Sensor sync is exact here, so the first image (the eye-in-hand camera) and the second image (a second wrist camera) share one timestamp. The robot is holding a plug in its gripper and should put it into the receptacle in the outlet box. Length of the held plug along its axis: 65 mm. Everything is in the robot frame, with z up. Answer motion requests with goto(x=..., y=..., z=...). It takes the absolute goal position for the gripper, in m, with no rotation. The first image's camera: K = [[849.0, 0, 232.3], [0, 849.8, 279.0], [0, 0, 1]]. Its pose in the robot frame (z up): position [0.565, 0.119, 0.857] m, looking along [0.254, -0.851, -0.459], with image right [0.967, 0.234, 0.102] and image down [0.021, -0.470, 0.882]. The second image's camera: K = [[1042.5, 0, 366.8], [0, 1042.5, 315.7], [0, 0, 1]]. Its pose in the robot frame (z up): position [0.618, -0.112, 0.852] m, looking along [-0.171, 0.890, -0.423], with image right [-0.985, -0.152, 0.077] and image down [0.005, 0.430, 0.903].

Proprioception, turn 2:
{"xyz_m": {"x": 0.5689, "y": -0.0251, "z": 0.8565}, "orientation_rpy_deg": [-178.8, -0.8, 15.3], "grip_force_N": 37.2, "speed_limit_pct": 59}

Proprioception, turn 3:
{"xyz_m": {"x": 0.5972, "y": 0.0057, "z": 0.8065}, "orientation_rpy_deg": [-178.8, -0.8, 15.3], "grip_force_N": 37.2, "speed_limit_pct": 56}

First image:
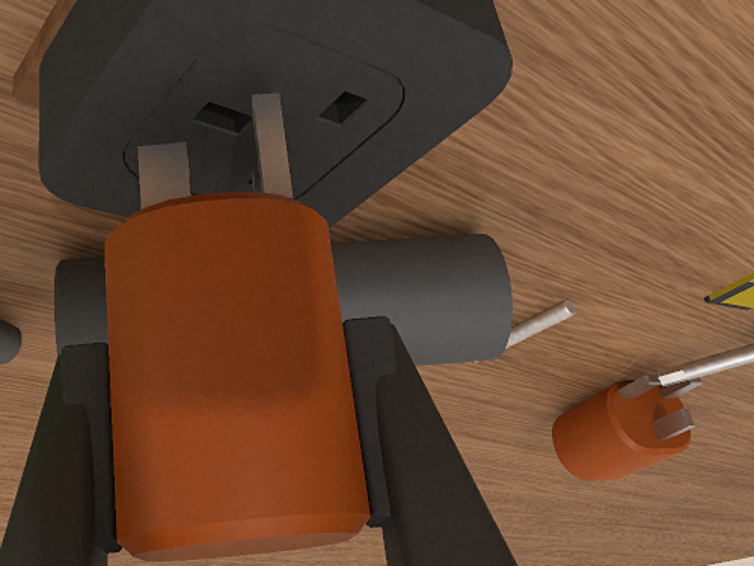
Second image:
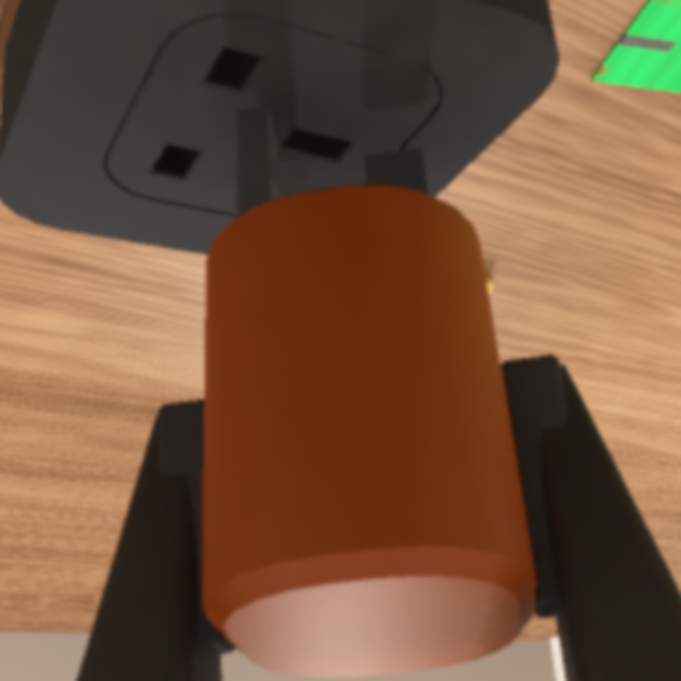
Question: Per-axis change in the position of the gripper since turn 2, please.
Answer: {"x": 0.0283, "y": 0.0308, "z": -0.0500}
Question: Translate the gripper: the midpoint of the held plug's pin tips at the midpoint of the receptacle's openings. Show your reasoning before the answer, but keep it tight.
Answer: Now at {"x": 0.5972, "y": 0.0057, "z": 0.8065}
Move by {"x": 0.0100, "y": -0.0011, "z": -0.0041}
x: 0.5972 + 0.0100 = 0.6072
y: 0.0057 - 0.0011 = 0.0046
z: 0.8065 - 0.0041 = 0.8024
=> goto(x=0.6072, y=0.0046, z=0.8024)
